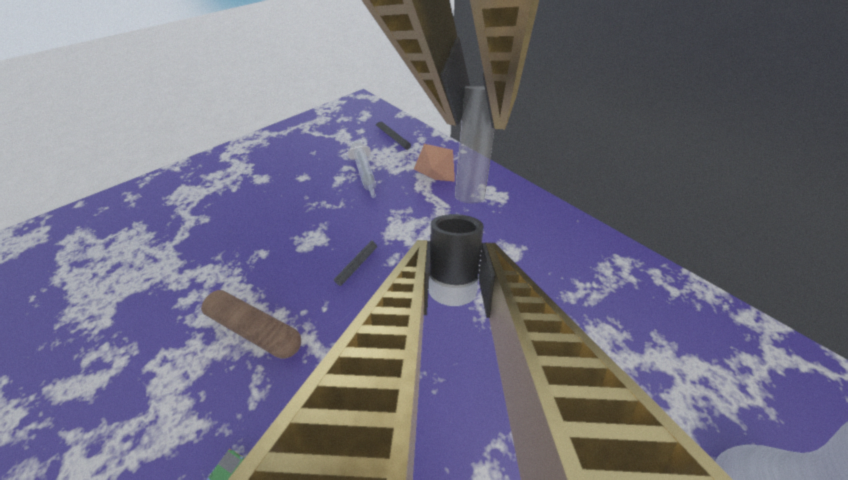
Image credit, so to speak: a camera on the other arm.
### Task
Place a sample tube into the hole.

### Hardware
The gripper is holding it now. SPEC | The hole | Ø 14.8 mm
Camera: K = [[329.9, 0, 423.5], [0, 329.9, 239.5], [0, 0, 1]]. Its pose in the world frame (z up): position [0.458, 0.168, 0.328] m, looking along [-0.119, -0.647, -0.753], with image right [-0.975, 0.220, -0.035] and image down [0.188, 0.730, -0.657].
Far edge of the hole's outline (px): [457, 216]
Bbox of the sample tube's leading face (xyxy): [456, 193, 483, 203]
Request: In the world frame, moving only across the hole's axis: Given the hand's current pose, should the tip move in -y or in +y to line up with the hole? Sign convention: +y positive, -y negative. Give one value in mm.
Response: 20.4
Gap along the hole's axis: 1.8 mm
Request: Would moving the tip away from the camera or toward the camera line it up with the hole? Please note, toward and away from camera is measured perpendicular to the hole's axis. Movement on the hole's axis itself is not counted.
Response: Toward
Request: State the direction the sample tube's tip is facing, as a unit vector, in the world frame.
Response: [0.14, 0.31, -0.94]
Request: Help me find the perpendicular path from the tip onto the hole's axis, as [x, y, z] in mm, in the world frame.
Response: [12.1, 20.4, 9.6]
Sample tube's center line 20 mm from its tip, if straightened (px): [473, 152]
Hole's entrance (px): [457, 224]
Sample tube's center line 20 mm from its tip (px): [474, 153]
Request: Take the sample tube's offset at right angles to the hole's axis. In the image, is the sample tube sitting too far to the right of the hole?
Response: Yes
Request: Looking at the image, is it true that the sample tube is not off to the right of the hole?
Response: No
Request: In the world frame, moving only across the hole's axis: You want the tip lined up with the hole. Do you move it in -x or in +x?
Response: +x
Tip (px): [469, 198]
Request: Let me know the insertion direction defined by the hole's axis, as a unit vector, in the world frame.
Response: [0.13, 0.36, -0.92]
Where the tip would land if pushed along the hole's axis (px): [469, 202]
